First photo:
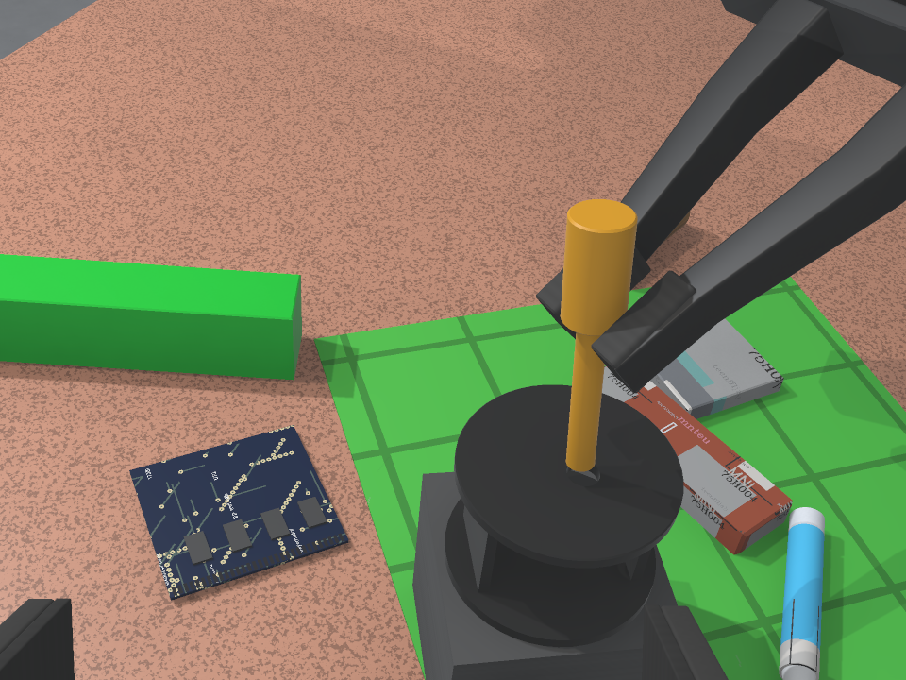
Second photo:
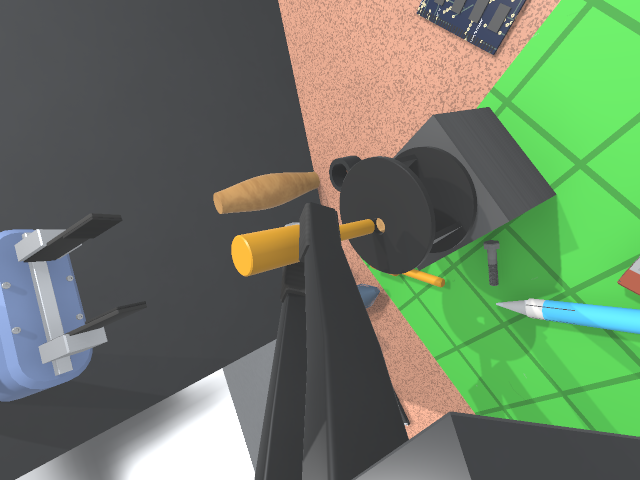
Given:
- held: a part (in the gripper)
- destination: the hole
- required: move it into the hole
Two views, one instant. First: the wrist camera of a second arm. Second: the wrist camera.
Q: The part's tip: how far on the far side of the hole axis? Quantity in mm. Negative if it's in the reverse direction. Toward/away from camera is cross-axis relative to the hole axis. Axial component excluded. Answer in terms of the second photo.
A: 1

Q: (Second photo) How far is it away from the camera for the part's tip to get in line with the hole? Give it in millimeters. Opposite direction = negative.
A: -1

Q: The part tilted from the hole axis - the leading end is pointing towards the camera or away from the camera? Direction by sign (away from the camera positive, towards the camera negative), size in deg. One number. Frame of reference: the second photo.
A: 7.0

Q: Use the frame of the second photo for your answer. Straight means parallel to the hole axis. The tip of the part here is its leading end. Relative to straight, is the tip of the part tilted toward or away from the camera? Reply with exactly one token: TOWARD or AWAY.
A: AWAY

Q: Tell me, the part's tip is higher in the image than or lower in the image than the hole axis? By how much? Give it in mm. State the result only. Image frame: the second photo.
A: 2 mm higher

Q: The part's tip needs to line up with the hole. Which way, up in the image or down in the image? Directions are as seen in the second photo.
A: Down

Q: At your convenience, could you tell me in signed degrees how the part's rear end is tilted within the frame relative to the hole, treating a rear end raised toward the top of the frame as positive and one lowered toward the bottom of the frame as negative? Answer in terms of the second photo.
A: +5.3°

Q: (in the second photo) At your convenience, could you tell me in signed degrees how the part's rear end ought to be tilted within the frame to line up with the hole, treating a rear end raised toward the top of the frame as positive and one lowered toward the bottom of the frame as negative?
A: -5.3°

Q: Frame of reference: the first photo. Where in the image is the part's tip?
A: [580, 463]

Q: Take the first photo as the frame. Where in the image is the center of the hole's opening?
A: [583, 473]

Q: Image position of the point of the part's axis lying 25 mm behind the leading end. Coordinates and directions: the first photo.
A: [586, 388]

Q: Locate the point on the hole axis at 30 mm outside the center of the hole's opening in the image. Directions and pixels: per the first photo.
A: [602, 394]

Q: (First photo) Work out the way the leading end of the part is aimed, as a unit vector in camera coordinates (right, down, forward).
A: [0.00, 0.82, 0.57]

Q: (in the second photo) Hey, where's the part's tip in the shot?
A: [369, 226]

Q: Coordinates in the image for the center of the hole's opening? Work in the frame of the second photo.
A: [378, 226]

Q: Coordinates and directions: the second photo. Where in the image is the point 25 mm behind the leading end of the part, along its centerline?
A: [335, 234]

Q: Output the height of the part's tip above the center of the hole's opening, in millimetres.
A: 5

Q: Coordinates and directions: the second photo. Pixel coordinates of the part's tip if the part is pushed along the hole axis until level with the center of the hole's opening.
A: [375, 223]

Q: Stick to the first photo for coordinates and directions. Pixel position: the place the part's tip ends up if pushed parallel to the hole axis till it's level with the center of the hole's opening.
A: [577, 475]

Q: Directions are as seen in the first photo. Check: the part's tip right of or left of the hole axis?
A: Left

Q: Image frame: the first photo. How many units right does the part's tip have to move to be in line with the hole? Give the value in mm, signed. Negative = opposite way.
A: 1
